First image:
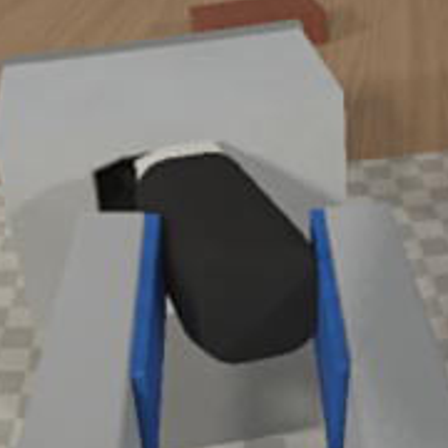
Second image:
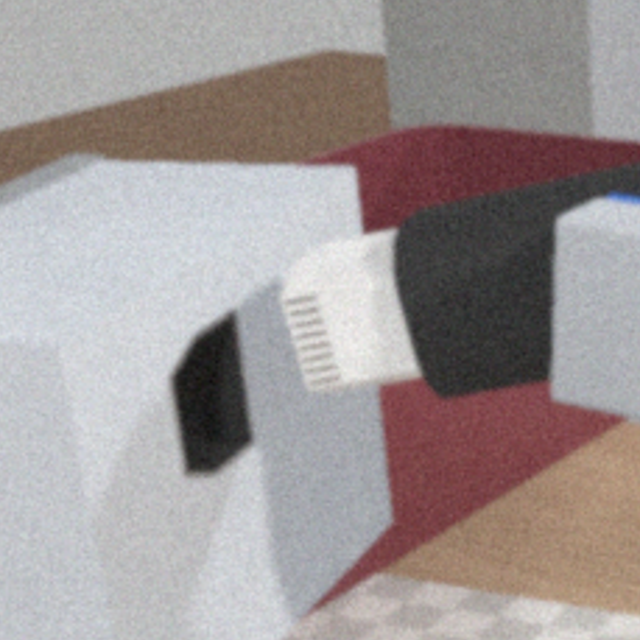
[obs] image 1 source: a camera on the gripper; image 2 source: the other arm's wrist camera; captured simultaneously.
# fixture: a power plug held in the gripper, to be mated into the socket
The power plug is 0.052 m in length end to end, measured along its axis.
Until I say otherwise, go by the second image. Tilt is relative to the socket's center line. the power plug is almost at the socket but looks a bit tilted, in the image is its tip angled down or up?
its tip is angled down.
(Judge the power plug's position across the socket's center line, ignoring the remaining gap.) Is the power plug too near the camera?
No
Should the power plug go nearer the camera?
Yes
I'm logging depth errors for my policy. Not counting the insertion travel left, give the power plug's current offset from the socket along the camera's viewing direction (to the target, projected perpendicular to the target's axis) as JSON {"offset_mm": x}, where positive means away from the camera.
{"offset_mm": 5.0}
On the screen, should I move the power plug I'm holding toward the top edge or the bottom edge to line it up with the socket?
bottom
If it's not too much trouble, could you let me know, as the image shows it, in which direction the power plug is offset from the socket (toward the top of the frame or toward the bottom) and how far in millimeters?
Toward the top of the frame, 8.3 mm
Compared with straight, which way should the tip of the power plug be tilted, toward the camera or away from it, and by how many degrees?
Away from the camera, 1.9°
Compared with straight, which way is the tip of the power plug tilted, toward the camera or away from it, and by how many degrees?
Toward the camera, 1.9°
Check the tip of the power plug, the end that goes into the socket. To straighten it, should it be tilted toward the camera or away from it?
Away from it
